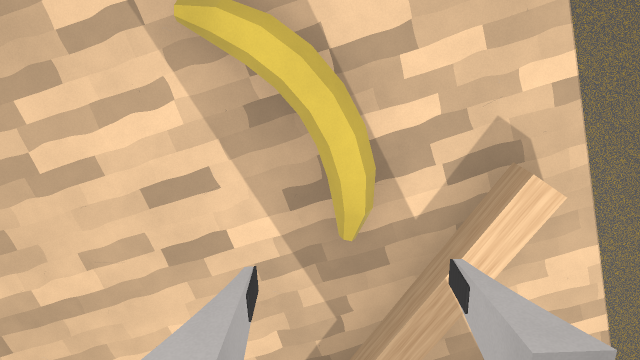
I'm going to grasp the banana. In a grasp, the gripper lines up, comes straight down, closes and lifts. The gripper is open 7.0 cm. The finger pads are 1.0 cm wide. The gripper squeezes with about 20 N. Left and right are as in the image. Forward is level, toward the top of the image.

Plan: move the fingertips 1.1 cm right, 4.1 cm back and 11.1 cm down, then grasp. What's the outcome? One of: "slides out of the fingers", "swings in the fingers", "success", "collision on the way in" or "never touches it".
slides out of the fingers

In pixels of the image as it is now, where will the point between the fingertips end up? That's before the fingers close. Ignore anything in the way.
(353, 238)

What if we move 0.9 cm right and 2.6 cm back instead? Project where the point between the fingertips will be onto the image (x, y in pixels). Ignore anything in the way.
(373, 333)

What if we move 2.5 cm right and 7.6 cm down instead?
(386, 199)

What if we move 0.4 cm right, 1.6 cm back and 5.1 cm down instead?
(351, 248)
